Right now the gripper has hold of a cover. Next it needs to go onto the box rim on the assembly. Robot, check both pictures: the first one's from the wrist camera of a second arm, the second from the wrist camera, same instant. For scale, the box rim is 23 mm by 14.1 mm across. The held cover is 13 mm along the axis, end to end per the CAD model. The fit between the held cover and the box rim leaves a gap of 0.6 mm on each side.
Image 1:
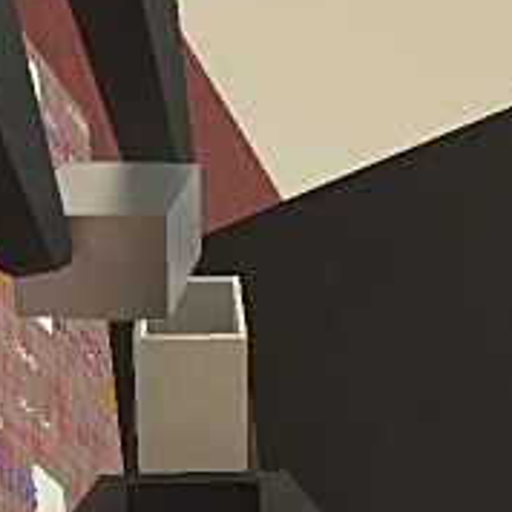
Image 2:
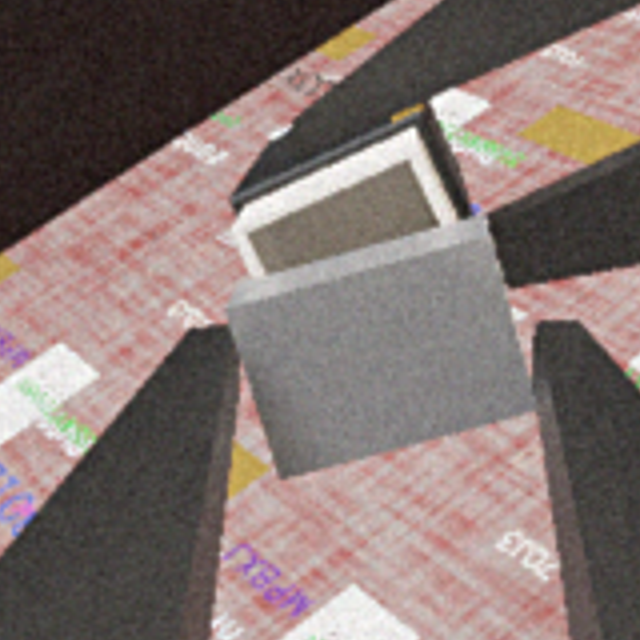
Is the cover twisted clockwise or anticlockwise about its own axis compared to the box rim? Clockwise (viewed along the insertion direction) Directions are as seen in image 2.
Clockwise
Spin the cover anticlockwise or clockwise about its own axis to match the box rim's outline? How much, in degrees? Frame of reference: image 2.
Anticlockwise, 9 degrees
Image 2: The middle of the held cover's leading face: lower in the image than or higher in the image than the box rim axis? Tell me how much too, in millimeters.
Lower, 9.0 mm
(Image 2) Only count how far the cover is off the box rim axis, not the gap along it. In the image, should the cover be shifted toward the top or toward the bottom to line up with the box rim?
Toward the top
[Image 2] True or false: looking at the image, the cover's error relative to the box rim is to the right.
True
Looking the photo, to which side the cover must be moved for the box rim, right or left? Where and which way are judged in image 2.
Left
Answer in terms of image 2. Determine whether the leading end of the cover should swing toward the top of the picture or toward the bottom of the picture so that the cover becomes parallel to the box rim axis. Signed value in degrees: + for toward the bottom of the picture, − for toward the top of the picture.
1
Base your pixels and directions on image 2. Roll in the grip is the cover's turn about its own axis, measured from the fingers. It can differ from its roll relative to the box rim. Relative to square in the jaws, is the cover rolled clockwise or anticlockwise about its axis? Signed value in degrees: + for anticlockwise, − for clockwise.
16
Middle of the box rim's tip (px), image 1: (189, 306)
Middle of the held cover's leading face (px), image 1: (114, 284)
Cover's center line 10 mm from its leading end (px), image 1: (111, 211)
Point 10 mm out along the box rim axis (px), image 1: (187, 234)
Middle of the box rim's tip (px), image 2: (350, 245)
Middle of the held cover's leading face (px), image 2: (386, 330)
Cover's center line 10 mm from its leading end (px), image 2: (383, 352)
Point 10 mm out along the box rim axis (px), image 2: (347, 261)
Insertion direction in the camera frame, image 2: [0.00, -0.12, 0.99]
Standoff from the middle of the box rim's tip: 3.3 mm
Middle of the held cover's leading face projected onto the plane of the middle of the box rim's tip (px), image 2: (386, 324)
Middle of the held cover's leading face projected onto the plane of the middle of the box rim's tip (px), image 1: (115, 307)
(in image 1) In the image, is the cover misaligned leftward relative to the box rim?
Yes
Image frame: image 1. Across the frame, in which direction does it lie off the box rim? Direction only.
left
